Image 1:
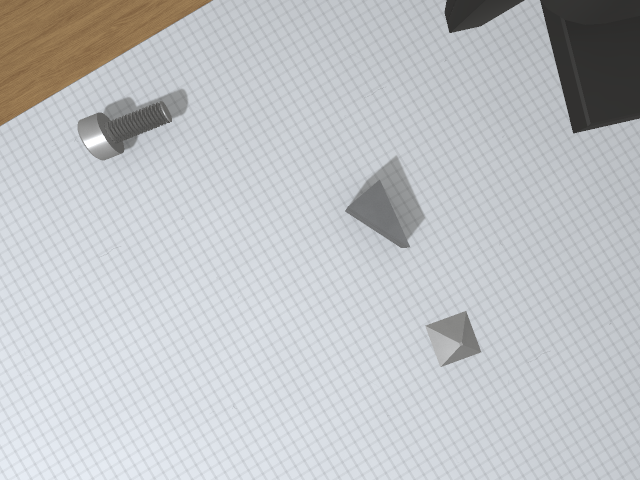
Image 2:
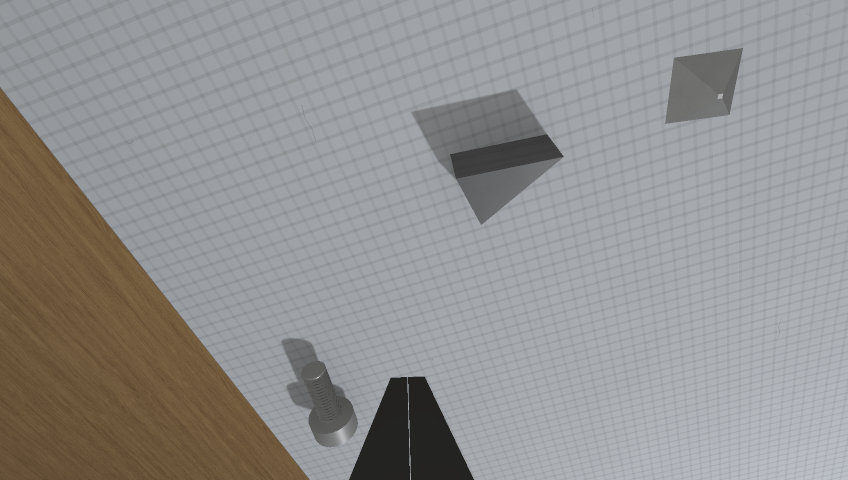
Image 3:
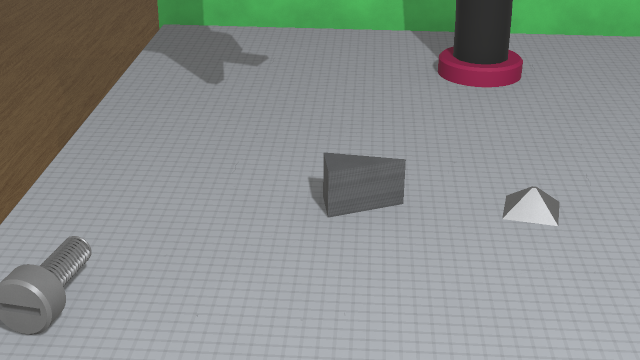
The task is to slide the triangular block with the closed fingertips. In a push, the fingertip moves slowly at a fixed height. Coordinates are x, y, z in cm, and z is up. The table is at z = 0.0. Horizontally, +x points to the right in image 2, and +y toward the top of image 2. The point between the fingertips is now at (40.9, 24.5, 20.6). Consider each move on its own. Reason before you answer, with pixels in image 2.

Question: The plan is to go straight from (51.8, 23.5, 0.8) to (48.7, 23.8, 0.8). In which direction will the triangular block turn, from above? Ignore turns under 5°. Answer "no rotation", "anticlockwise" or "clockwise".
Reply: Center of mass: (494, 174)
Path: (574, 150) to (526, 146)
Looking along the push, its line passes 1.6 cm right of the center of mass.
Pushing on the right turns it counterclockwise.
Answer: anticlockwise

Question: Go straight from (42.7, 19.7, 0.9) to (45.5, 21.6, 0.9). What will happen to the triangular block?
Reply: Center of mass: (494, 174)
Path: (430, 208) to (473, 180)
Looking along the push, its line passes 0.1 cm right of the center of mass.
That leaves almost no lever to turn it.
Answer: It slides along with almost no turn.

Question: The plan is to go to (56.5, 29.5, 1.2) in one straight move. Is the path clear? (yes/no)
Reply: Path of the gripper's tip: (408, 391) to (675, 50)
Height above the table: 20.6 cm to 1.2 cm
Nothing is in the way.
Answer: yes
